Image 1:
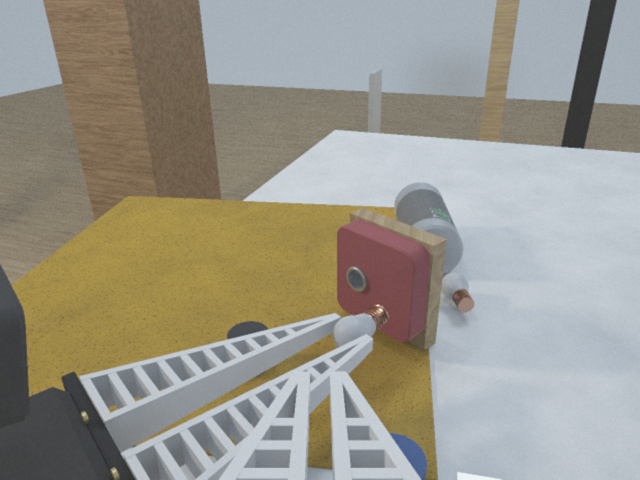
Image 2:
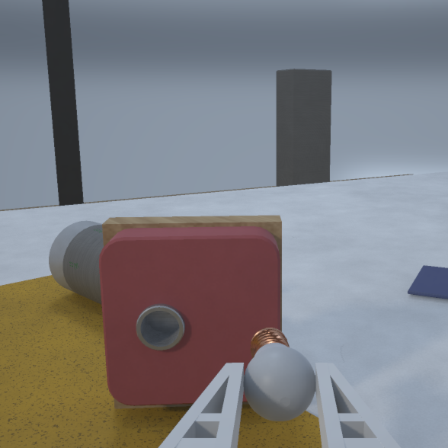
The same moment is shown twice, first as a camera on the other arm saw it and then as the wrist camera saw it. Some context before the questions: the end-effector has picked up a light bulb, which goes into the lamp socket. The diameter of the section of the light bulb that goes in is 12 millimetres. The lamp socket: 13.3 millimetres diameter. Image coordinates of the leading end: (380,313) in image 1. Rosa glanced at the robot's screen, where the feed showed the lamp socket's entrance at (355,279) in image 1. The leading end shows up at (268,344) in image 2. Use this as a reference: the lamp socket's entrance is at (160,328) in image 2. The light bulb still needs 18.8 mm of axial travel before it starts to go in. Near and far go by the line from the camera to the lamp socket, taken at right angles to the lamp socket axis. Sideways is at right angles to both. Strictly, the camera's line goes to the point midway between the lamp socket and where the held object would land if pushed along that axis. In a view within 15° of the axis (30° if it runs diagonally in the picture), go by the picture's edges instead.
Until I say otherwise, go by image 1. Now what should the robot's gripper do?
Swing the light bulb's tail end 3° toward the top of the picture and 3° away from the viewer, pivoting on its leading end. Move the light bulb 24 mm toward the top of the picture and 27 mm away from the viewer. Then guide it straight in.
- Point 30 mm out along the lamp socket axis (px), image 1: (320,298)
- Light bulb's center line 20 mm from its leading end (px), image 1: (357,330)
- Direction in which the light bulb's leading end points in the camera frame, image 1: [0.68, -0.34, 0.65]
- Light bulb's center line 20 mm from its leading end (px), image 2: (277,374)
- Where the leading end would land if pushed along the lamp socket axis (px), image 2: (266,321)
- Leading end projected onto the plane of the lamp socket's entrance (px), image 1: (402,300)
